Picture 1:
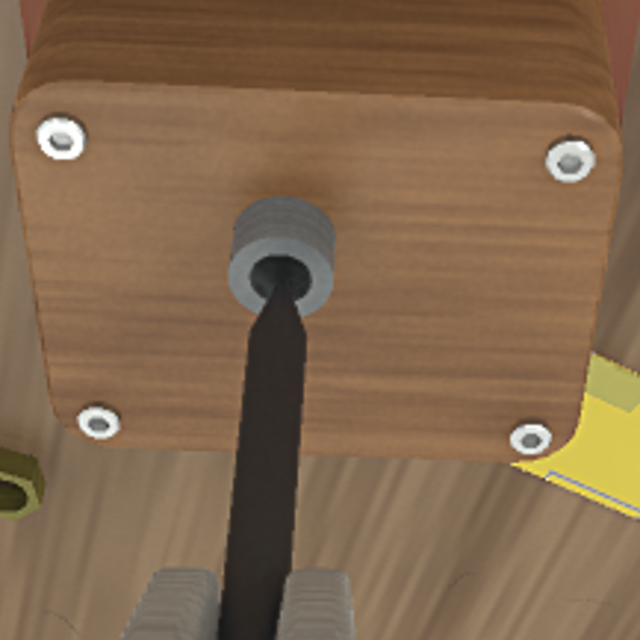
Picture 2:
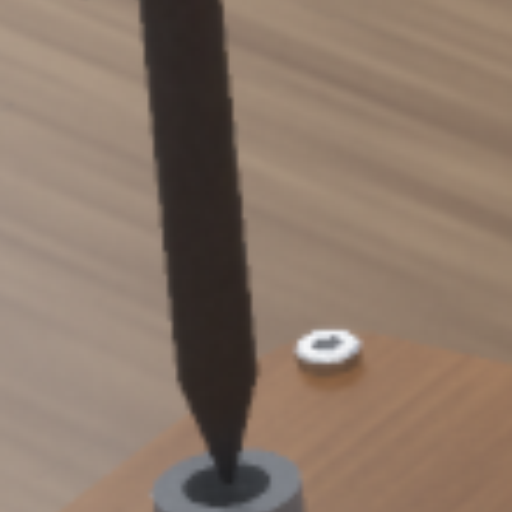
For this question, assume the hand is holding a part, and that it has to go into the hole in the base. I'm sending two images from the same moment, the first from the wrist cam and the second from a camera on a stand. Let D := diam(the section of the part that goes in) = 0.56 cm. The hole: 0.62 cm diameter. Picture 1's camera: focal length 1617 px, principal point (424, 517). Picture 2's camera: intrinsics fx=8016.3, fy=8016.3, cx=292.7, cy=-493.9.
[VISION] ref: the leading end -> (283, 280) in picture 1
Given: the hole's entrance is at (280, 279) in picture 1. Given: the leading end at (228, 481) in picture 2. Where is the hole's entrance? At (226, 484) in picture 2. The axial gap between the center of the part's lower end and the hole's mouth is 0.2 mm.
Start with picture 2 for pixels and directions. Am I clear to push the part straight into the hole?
Yes. It's lined up and straight, so push it straight in.
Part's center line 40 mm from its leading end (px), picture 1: (255, 598)
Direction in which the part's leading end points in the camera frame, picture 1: [0.00, -0.75, 0.66]
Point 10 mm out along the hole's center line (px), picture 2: (210, 357)
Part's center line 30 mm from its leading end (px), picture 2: (189, 95)
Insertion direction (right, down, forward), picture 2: [0.11, 0.92, 0.37]
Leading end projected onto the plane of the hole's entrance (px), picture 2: (228, 483)
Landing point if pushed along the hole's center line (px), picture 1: (283, 279)

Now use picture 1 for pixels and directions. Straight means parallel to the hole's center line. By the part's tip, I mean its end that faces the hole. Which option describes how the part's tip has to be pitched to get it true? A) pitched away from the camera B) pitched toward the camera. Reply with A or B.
A

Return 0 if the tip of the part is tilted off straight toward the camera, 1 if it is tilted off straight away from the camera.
0
